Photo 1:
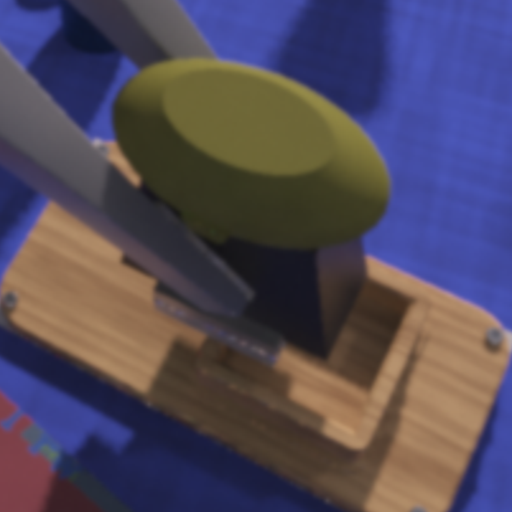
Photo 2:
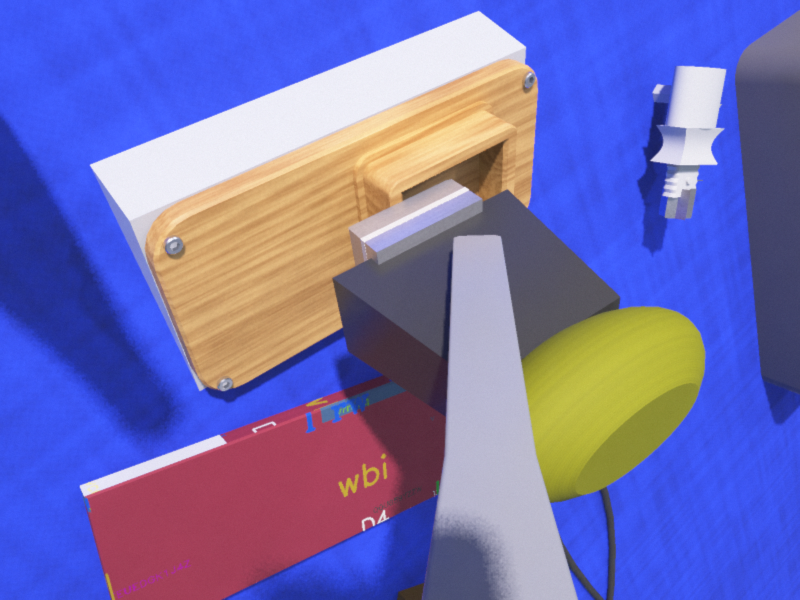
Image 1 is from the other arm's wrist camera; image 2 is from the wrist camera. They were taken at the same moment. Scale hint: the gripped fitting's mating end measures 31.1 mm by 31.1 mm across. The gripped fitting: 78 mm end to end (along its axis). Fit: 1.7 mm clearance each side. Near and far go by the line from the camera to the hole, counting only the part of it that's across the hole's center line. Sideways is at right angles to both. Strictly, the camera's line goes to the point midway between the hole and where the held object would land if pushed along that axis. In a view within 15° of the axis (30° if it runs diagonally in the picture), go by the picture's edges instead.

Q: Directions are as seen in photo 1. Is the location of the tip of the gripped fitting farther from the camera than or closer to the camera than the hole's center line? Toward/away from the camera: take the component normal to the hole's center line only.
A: farther

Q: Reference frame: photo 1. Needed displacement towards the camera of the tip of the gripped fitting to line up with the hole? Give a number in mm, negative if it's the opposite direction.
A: 6.8

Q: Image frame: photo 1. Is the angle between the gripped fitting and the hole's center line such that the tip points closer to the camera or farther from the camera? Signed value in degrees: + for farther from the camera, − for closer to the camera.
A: -3

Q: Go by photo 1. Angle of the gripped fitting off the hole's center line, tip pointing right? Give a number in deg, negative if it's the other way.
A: 1

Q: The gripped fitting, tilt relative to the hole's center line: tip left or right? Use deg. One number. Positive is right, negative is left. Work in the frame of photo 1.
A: 1

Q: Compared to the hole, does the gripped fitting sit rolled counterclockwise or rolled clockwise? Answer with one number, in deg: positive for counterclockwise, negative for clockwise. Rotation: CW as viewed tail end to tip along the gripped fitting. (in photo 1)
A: 0

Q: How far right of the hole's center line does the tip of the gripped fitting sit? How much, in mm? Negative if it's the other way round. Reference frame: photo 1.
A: -18.5
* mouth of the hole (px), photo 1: [314, 330]
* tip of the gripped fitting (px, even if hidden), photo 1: [242, 286]
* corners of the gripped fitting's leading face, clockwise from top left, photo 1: [214, 212], [323, 262], [272, 365], [159, 310]
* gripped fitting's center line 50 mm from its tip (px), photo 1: [244, 190]
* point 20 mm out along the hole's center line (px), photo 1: [322, 301]
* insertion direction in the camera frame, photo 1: [0.09, 0.50, 0.86]
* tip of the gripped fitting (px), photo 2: [404, 249]
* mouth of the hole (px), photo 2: [458, 220]
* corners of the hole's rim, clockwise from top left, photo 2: [404, 193], [505, 142], [502, 242], [412, 294]
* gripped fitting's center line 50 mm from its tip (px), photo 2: [536, 356]
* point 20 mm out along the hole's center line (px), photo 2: [508, 255]
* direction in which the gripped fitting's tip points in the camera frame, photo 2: [-0.57, -0.50, 0.65]
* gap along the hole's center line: 1.3 mm
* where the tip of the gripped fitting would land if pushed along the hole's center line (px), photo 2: [401, 247]
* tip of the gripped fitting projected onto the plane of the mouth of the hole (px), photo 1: [241, 288]

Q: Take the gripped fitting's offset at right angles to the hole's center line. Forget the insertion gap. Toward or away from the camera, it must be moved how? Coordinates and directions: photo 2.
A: Away from the camera

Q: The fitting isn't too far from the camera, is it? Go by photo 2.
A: No, it isn't.

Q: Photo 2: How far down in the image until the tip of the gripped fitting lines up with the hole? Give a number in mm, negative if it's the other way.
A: -14.8

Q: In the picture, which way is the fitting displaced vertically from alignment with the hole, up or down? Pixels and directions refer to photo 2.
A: Down
